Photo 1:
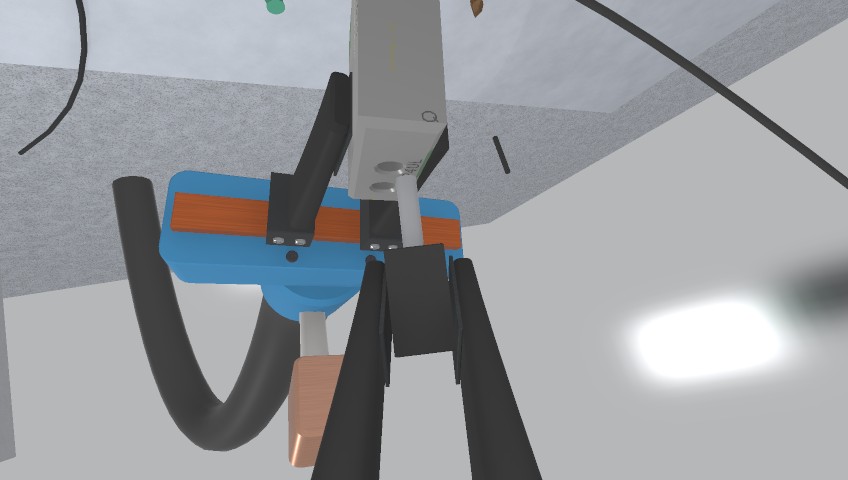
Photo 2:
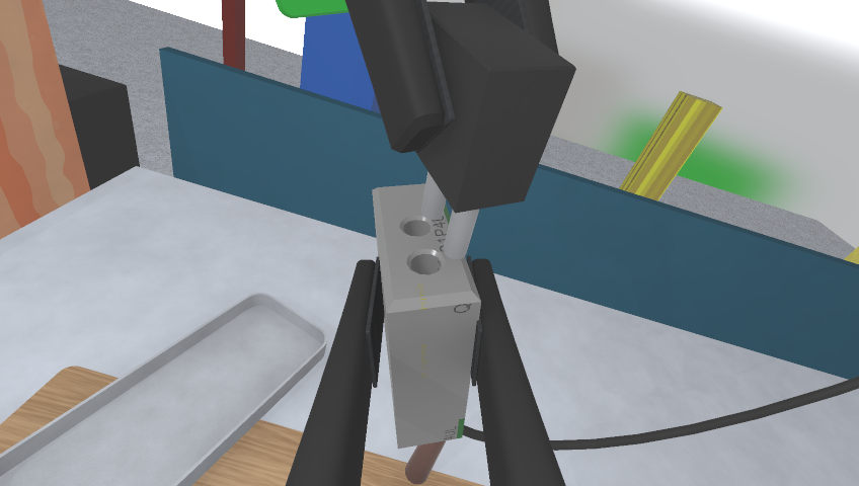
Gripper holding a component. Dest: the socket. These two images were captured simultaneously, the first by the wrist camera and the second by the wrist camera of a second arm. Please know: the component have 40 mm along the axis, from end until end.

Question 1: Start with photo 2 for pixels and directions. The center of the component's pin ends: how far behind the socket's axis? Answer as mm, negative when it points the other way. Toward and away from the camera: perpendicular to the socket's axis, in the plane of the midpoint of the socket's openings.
1.9
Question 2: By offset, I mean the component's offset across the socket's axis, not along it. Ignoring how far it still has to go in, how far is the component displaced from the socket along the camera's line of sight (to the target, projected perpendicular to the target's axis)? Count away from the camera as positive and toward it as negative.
+1.9 mm
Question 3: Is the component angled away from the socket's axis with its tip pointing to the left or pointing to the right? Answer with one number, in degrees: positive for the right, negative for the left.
-7
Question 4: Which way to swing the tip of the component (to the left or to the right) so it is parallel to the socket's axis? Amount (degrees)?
7 degrees right
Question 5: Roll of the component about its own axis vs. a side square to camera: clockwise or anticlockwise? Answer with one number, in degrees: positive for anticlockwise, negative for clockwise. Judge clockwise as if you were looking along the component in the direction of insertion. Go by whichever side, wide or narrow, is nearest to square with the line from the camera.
33
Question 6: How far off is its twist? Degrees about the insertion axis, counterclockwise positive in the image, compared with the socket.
+13
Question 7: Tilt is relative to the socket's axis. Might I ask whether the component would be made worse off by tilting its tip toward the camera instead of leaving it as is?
No
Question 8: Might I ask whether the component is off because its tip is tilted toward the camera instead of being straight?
No
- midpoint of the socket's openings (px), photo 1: [386, 178]
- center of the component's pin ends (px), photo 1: [406, 184]
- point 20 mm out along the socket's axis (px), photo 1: [388, 256]
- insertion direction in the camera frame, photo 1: [-0.04, -0.97, 0.25]
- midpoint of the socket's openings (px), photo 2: [421, 242]
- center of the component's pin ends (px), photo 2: [442, 231]
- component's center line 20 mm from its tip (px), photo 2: [461, 149]
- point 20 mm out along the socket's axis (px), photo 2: [421, 156]
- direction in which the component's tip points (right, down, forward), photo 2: [-0.14, 0.70, 0.70]
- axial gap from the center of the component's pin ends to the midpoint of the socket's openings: 1.7 mm
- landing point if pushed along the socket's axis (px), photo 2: [442, 237]
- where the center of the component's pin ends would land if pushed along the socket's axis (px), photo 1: [406, 178]
